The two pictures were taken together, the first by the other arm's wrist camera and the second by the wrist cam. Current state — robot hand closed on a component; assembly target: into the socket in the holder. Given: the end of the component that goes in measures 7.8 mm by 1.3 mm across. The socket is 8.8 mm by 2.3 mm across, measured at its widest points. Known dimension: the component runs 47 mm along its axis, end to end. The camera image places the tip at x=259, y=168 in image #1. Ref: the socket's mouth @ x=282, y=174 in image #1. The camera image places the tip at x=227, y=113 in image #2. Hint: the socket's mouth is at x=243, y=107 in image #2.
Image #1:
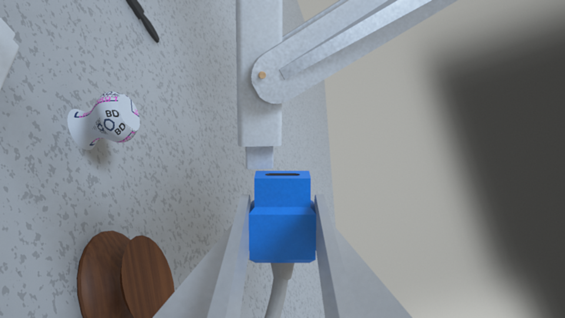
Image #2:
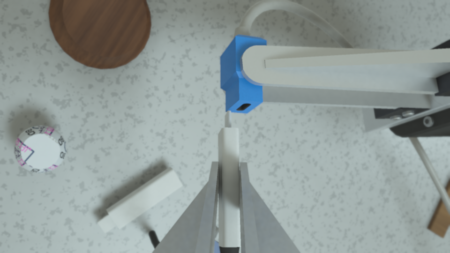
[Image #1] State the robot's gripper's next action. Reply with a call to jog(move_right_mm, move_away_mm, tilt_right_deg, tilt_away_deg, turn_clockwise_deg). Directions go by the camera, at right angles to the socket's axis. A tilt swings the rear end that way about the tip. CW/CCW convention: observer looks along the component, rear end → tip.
jog(6.3, -3.9, 0, 0, 9)

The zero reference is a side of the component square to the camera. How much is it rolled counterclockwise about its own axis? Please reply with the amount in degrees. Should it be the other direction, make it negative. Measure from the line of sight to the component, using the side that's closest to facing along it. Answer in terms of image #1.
6

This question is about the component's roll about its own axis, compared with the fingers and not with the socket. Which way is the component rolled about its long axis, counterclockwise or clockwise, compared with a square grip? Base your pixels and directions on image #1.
Clockwise
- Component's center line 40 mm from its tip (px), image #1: x=259, y=20
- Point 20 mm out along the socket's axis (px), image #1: x=282, y=101
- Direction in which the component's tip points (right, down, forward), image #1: [-0.01, 0.98, 0.21]
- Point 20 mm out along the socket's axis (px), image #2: x=244, y=163
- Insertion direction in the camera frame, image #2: [-0.01, -0.97, 0.24]
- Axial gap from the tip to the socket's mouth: 0.001 m
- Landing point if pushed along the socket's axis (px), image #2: x=227, y=111
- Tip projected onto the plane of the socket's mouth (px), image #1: x=259, y=171
